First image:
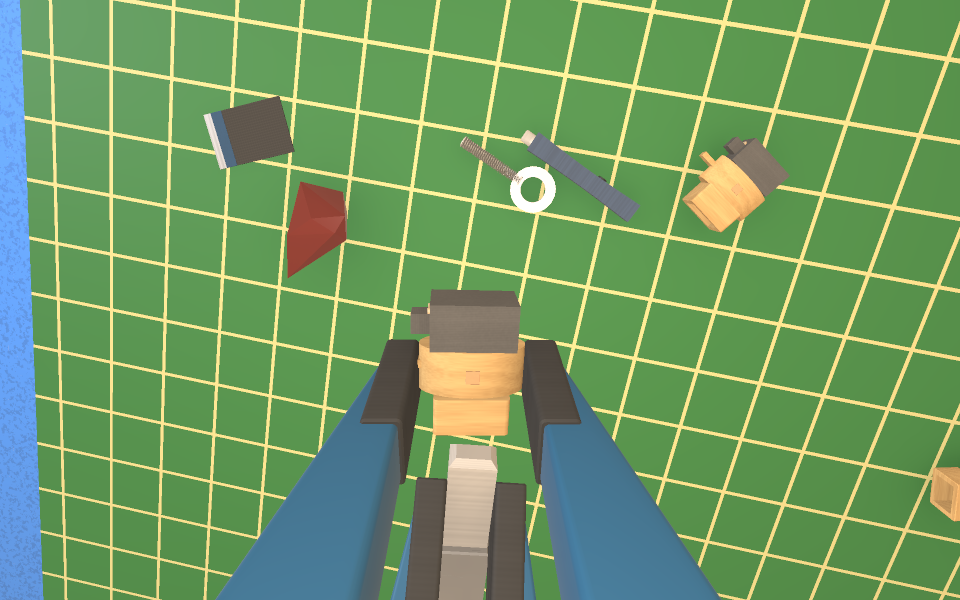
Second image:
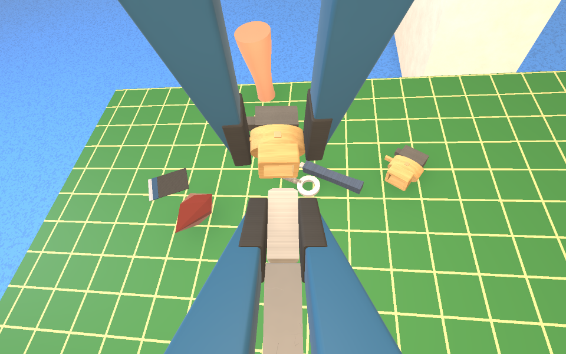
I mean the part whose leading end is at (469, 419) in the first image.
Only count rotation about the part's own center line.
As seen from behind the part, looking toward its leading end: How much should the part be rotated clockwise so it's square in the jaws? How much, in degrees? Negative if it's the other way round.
2.7

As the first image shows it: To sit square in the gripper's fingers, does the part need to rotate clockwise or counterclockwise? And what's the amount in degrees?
clockwise, 2.7°
